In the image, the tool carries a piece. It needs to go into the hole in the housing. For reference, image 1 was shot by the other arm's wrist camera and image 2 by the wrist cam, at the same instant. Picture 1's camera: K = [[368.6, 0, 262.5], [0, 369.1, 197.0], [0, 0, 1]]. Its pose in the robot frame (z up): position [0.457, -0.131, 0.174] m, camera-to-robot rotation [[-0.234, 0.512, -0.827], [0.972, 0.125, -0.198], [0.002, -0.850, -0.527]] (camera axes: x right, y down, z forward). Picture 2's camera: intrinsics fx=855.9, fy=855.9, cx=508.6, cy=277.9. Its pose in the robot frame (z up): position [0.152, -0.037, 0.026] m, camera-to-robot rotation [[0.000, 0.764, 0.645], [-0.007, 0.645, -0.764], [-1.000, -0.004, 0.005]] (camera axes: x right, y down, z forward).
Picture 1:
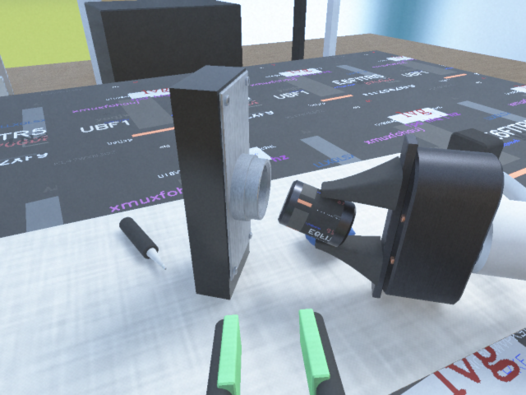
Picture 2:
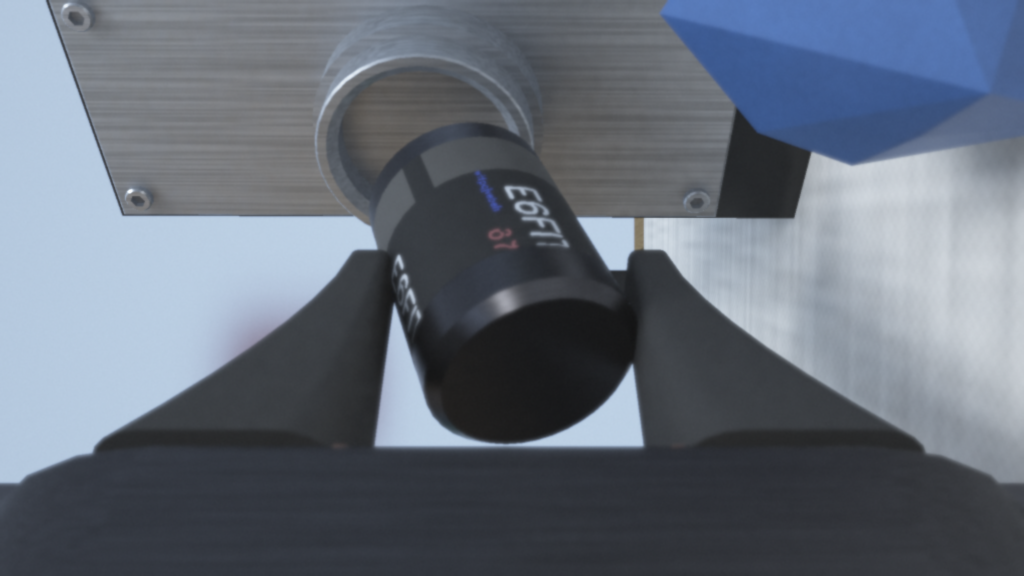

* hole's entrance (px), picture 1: [264, 189]
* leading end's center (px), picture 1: [285, 200]
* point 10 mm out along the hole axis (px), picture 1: [279, 191]
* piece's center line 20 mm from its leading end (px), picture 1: [311, 211]
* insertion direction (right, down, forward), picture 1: [-0.97, -0.12, 0.19]
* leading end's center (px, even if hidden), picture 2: [456, 197]
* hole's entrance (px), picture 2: [424, 157]
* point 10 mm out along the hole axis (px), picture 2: [420, 185]
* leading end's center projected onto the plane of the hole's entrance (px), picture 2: [460, 154]
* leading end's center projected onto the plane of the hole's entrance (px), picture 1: [265, 198]
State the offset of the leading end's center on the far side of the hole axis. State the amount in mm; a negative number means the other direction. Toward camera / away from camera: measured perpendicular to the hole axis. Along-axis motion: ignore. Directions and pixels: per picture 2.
-1.6
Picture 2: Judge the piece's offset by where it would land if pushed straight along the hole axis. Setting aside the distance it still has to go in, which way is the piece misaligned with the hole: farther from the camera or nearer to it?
Nearer
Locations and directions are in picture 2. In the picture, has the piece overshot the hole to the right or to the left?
It has overshot to the right.
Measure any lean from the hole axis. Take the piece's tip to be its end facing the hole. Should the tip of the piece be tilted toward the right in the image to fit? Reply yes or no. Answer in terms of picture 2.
yes
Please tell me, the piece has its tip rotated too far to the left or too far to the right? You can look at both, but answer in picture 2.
Too far to the left.
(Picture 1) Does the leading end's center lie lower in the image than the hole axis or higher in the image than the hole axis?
lower
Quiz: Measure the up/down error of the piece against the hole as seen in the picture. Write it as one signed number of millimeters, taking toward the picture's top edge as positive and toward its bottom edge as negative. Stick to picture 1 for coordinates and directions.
-5.7 mm
